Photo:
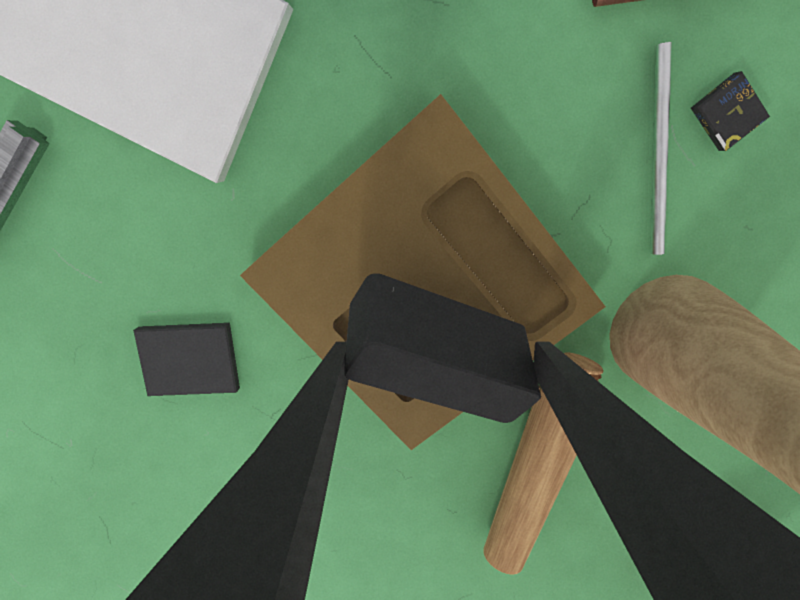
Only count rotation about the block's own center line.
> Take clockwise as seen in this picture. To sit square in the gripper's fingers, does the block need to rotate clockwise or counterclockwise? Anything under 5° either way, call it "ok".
counterclockwise
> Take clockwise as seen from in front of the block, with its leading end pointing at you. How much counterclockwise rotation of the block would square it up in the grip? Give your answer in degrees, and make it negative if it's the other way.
-27
